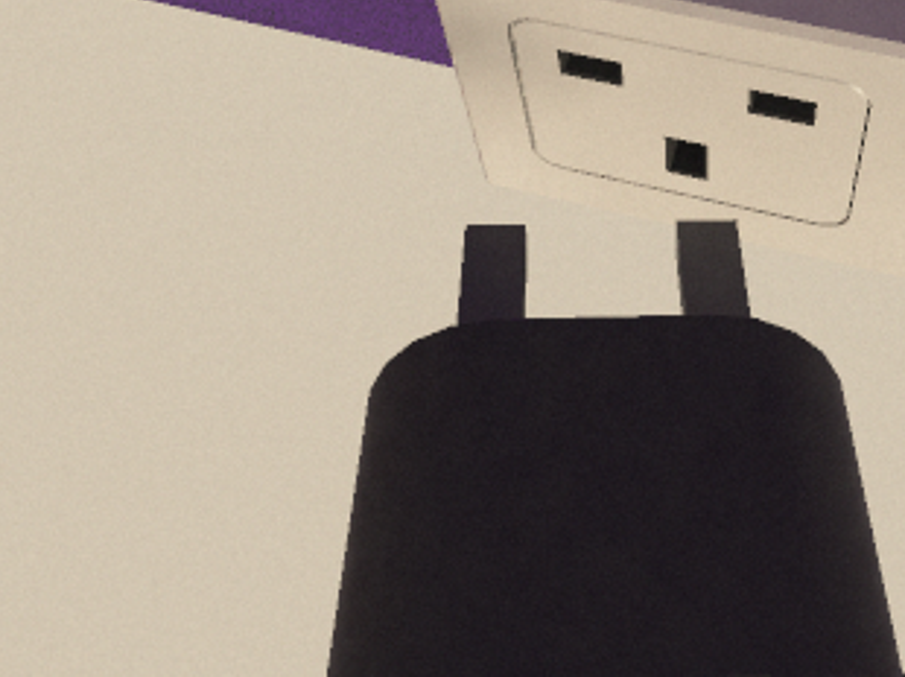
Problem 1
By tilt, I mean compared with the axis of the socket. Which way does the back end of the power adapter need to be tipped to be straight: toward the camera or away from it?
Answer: The back end needs to be tipped away from the camera.
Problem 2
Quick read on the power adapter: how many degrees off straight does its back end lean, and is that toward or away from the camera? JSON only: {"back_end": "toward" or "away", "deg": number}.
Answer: {"back_end": "toward", "deg": 26}
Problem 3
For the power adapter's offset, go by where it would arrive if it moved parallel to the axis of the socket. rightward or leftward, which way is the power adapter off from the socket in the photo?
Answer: leftward
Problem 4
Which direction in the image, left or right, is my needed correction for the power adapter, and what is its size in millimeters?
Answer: Right, 3.9 mm
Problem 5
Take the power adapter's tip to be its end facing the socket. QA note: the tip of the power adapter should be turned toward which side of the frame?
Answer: Right
